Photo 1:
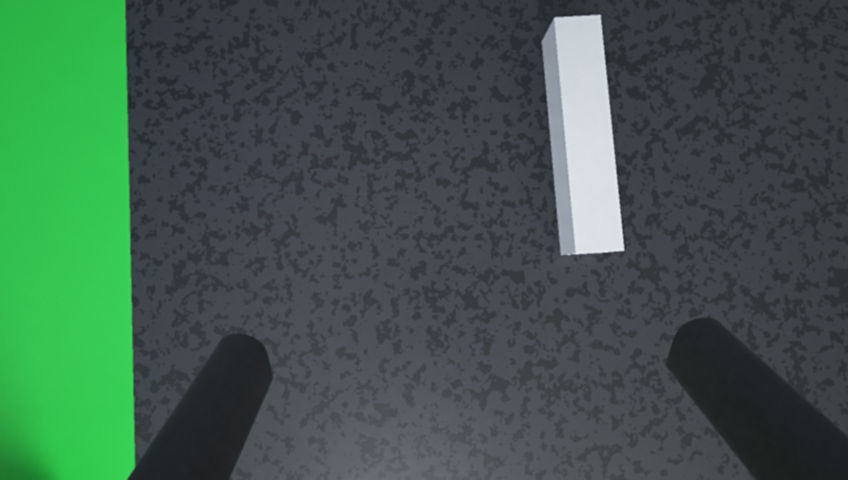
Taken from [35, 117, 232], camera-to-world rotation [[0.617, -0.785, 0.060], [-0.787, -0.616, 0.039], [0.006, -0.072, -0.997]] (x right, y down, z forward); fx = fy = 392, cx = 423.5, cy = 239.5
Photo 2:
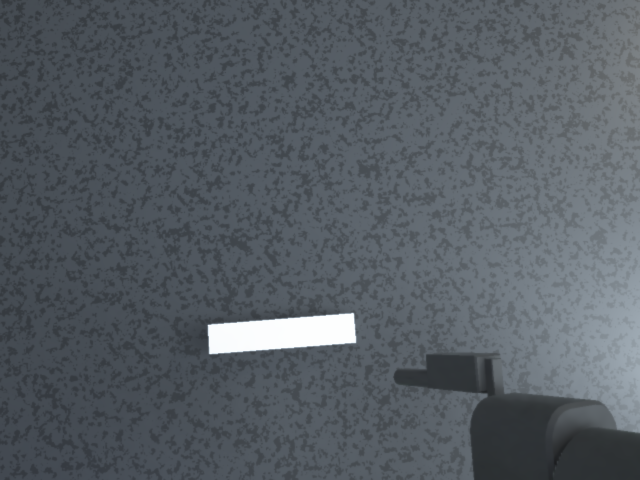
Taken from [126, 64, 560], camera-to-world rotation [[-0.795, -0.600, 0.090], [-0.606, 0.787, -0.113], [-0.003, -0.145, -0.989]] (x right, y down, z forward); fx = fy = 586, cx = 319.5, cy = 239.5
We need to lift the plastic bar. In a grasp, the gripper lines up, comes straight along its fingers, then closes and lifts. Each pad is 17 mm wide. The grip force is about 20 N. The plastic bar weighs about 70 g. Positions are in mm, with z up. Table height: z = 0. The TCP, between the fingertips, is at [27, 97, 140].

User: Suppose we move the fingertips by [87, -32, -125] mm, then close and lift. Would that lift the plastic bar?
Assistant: Yes
